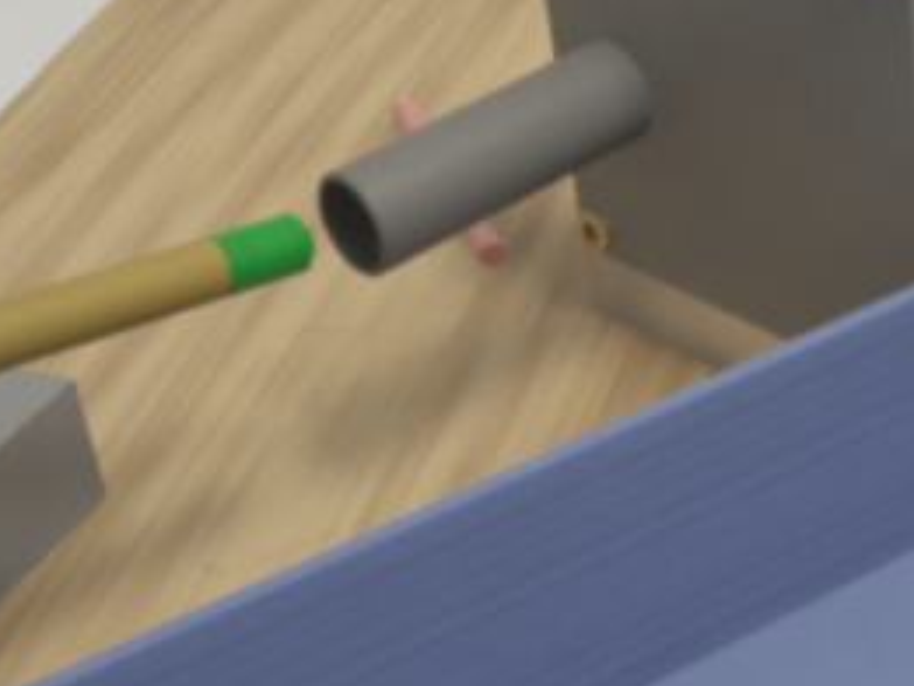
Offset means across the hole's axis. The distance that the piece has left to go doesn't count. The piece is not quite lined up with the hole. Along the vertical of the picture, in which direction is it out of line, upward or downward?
Upward

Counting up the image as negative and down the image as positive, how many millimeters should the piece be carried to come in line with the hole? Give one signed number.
+1.2 mm

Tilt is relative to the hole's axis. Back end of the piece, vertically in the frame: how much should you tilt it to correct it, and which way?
8°, down

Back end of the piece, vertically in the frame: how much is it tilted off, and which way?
8°, up

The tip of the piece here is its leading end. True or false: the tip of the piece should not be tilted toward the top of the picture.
False

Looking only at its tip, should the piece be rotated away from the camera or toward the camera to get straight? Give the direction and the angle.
Toward the camera, 8°

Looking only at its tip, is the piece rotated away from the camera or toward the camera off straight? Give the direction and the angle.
Away from the camera, 8°

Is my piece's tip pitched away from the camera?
Yes.
